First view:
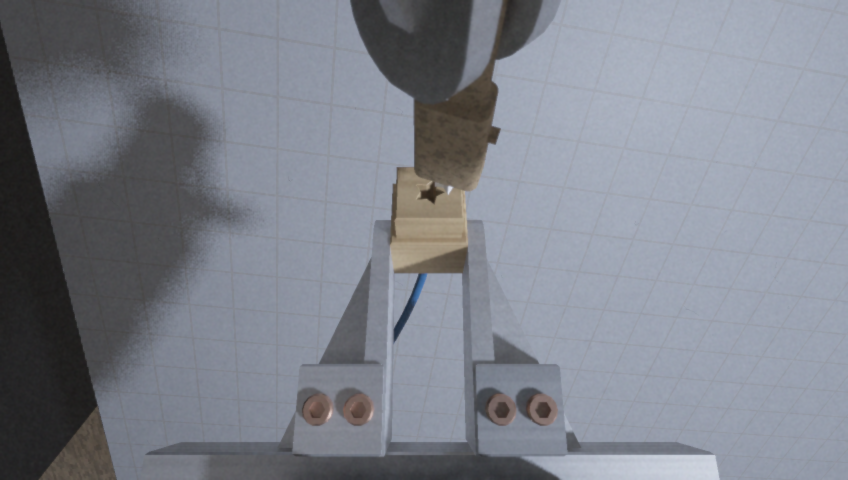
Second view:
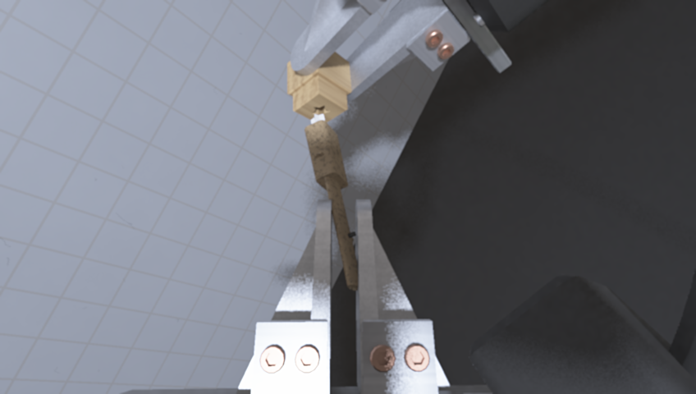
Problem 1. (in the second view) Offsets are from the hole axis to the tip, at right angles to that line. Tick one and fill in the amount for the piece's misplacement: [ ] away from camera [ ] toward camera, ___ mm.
Toward camera, 4.3 mm
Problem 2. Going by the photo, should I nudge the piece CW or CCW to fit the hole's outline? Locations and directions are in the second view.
Nudge it 18.8° CCW.
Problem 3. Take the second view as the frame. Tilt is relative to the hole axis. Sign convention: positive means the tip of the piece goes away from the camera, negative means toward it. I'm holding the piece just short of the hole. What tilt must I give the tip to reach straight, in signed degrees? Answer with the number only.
-7.1
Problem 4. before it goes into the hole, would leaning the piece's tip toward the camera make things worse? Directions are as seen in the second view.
no
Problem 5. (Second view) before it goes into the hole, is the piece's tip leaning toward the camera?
no
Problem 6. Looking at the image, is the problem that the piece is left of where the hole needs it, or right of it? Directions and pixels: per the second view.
It's left of it.
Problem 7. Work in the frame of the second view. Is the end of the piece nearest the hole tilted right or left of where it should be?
left
